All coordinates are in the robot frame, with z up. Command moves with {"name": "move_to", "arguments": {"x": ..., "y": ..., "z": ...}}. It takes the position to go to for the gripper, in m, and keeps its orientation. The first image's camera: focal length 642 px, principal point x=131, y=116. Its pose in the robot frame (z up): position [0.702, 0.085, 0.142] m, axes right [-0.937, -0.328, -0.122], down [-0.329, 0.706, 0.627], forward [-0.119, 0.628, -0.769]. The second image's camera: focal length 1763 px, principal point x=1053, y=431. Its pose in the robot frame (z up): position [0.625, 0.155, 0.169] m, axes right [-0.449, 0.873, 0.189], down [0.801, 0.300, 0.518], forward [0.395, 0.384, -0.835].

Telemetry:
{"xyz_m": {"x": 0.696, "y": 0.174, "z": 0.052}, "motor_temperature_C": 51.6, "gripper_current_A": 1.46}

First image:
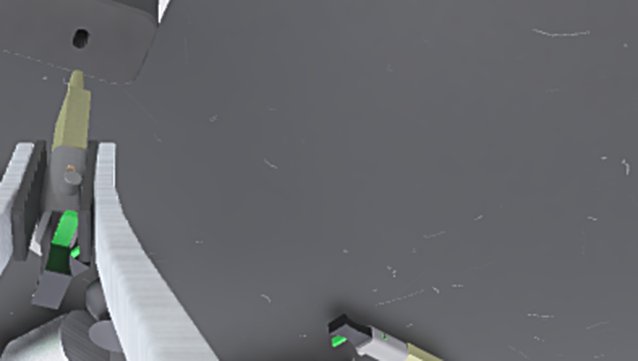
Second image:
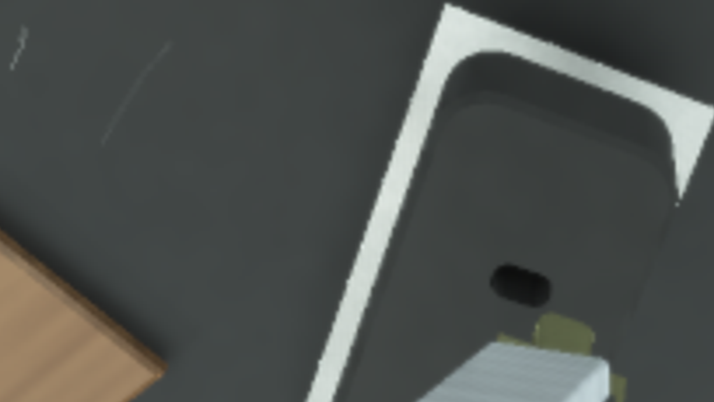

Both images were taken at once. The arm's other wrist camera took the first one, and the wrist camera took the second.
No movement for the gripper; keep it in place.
{"name": "move_to", "arguments": {"x": 0.696, "y": 0.174, "z": 0.052}}

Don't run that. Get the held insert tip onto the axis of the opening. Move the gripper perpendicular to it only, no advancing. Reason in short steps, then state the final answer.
Now at {"x": 0.696, "y": 0.174, "z": 0.052}
Move by {"x": 0.001, "y": -0.004, "z": 0.000}
x: 0.696 + 0.001 = 0.697
y: 0.174 - 0.004 = 0.170
z: 0.052 + 0.000 = 0.052
Final answer: {"name": "move_to", "arguments": {"x": 0.697, "y": 0.170, "z": 0.052}}

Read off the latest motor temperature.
51.6 C
